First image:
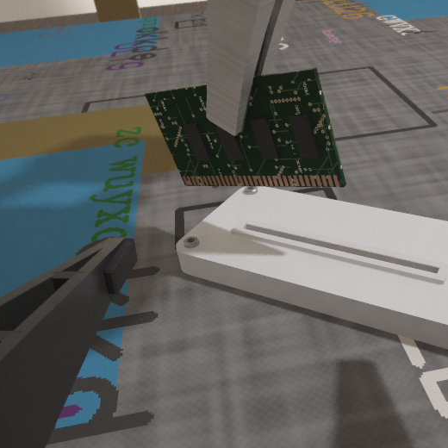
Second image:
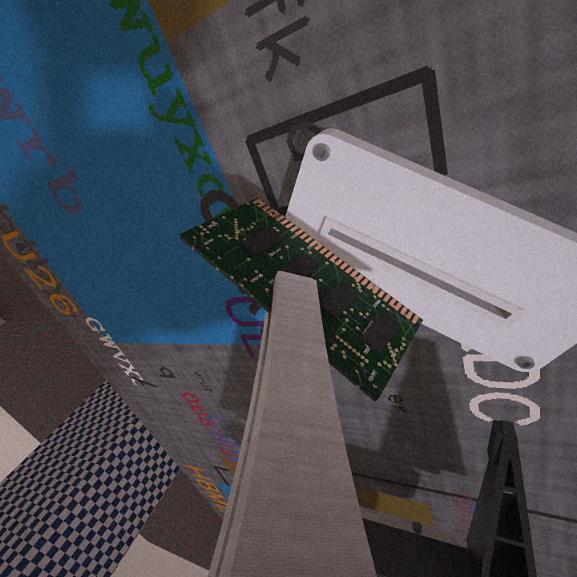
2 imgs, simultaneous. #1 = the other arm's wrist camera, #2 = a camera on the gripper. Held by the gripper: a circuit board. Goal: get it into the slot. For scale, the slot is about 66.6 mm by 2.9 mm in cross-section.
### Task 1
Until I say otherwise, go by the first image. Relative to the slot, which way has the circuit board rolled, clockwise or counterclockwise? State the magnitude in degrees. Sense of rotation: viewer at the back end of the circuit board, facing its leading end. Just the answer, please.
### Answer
clockwise, 4°
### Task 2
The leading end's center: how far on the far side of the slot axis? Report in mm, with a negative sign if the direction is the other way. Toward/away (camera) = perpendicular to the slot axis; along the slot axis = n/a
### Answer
15
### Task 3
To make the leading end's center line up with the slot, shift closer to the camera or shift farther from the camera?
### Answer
closer
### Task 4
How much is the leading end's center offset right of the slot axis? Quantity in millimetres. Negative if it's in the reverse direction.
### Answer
-23
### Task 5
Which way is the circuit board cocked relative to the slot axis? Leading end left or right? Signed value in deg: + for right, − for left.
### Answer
12
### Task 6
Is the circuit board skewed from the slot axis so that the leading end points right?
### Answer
yes
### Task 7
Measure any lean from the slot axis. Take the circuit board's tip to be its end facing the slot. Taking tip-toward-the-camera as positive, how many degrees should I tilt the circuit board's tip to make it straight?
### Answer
-4 degrees
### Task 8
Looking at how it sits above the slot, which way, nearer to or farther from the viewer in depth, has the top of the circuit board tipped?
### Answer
Away from the viewer
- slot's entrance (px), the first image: (333, 246)
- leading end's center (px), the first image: (257, 185)
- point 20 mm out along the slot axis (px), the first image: (331, 190)
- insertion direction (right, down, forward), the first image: [0.06, 0.80, 0.60]
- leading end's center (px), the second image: (334, 255)
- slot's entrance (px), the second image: (415, 272)
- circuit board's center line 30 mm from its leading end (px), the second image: (277, 304)
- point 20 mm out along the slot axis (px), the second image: (408, 307)
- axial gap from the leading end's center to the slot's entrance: 16 mm
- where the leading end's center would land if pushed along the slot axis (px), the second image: (346, 234)
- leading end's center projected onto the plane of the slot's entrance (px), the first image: (262, 226)
